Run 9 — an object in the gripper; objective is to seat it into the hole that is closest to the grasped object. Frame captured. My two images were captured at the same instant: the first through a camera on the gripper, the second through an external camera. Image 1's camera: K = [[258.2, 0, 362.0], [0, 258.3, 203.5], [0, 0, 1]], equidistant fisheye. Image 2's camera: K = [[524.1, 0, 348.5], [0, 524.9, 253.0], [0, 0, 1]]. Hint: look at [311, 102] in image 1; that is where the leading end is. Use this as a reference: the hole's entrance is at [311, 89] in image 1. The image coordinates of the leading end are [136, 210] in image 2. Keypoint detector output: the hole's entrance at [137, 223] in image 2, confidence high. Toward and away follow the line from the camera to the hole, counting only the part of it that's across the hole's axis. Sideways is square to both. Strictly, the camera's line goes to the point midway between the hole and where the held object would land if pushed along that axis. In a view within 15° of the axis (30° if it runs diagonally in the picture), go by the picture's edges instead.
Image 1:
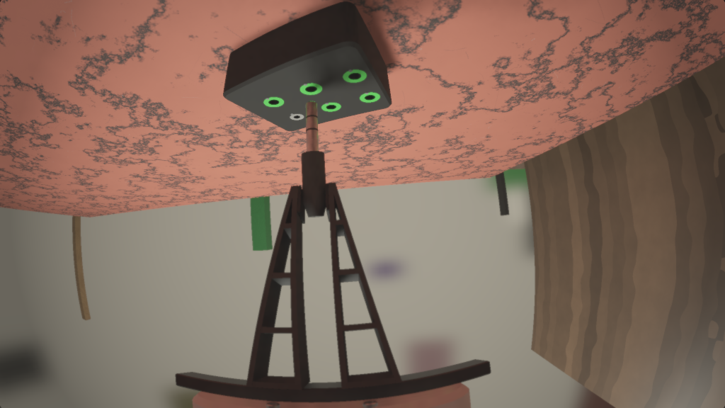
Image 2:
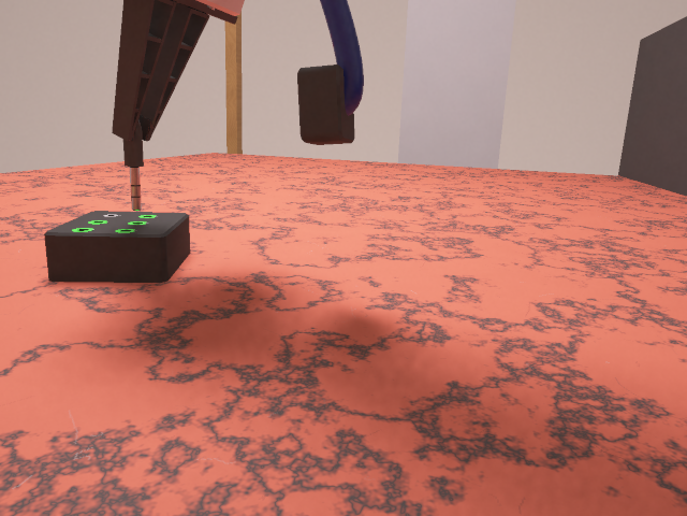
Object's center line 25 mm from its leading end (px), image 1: [312, 145]
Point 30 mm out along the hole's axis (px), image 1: [312, 138]
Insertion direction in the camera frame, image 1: [-0.08, -0.99, 0.10]
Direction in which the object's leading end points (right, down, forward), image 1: [-0.08, -0.99, 0.10]
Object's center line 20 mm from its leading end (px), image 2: [135, 180]
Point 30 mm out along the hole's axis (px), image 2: [135, 179]
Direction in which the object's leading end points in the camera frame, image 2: [-0.04, 0.97, 0.24]
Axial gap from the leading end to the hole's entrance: 9.0 mm
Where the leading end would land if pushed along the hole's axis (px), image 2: [137, 223]
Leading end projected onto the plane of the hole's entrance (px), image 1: [311, 89]

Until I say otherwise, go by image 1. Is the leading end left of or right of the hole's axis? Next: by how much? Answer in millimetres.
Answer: 0.1 mm right

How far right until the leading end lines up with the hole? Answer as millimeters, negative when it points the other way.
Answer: -0.1

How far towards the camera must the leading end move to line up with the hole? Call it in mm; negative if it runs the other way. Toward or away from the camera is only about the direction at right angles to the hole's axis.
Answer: 0.0
